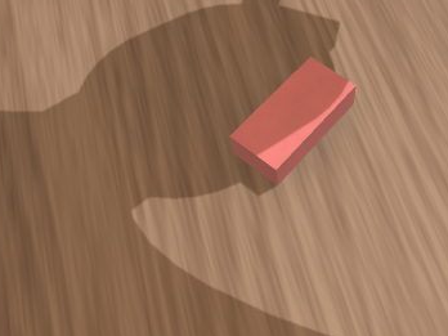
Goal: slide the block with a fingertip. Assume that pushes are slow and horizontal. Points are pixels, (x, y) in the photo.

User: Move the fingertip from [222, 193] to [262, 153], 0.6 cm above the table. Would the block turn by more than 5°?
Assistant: No.
